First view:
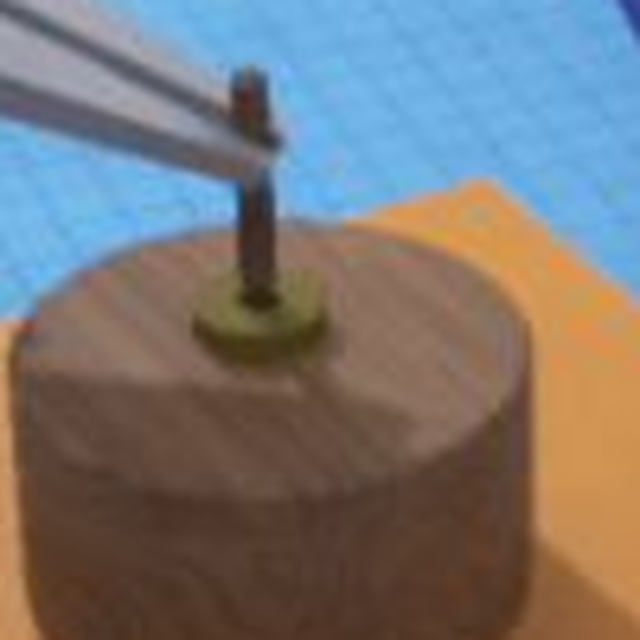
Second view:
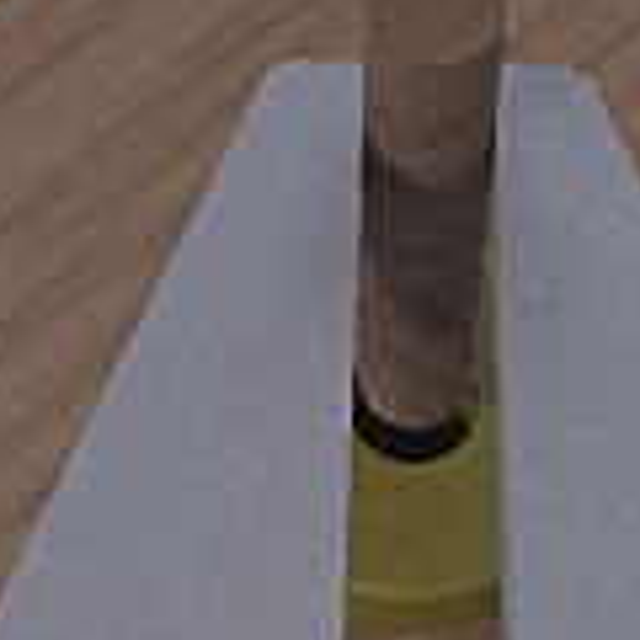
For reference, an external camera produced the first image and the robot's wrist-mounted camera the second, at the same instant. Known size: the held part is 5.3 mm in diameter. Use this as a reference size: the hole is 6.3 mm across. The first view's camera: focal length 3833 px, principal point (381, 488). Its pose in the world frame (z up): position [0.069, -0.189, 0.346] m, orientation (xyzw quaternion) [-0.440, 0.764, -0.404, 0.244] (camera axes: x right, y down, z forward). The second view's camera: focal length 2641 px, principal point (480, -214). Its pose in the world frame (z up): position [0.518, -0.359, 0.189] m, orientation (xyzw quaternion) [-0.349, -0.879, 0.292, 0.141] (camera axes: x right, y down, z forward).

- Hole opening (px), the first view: (259, 299)
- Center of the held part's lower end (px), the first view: (257, 280)
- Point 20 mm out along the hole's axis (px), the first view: (254, 173)
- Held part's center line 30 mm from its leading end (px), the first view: (250, 88)
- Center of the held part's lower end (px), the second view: (415, 375)
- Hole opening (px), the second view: (413, 401)
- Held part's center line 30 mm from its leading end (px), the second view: (434, 28)
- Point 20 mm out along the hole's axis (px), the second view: (425, 195)
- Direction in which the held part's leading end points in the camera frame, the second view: [-0.04, 0.61, 0.79]
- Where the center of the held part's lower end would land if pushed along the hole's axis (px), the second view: (413, 403)
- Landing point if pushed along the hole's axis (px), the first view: (258, 299)
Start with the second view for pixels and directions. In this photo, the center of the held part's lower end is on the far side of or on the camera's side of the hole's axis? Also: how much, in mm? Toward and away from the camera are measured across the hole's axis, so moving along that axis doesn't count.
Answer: 0 mm
